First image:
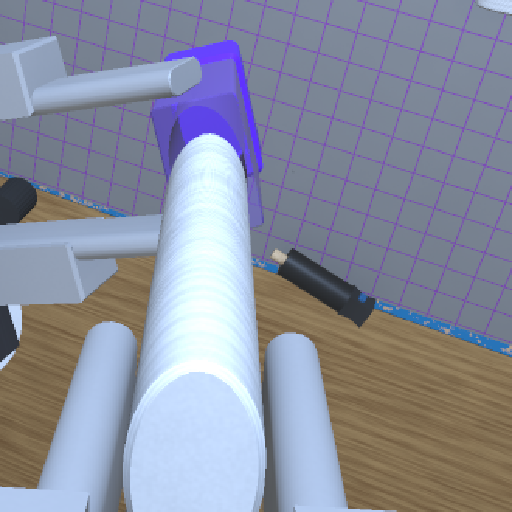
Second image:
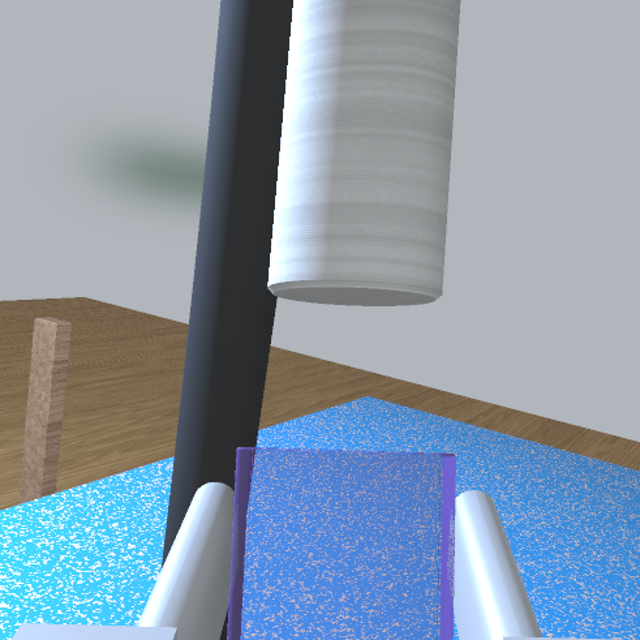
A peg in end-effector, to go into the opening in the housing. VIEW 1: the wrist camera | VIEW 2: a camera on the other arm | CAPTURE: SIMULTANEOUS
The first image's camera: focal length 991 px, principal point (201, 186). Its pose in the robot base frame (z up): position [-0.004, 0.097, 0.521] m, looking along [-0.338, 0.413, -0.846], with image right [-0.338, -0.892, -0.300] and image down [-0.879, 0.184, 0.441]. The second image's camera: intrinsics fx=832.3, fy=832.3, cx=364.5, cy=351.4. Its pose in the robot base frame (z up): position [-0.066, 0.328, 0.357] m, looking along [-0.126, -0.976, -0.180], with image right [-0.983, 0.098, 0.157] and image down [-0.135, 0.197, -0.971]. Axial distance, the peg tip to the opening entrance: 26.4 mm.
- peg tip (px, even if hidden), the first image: (206, 201)
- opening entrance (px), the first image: (208, 168)
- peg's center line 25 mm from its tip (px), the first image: (204, 244)
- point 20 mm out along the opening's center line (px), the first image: (206, 192)
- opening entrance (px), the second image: (346, 451)
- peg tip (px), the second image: (353, 297)
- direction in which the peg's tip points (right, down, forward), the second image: [-0.07, 0.99, -0.13]
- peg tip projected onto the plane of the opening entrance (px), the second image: (347, 451)
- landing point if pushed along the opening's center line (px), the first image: (208, 169)

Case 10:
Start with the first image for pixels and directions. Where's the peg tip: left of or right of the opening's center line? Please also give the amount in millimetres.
right, 0.2 mm

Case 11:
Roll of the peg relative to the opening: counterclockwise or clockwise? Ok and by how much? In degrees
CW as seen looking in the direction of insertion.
clockwise, 16°

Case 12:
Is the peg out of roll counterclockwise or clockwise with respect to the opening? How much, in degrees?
clockwise, 16°

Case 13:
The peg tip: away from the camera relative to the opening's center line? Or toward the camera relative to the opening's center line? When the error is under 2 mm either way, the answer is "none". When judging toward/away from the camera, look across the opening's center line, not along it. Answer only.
none

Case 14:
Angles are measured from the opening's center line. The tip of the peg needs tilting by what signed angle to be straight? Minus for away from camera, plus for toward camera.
-2°

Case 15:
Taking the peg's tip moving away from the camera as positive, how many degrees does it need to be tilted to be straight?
2°
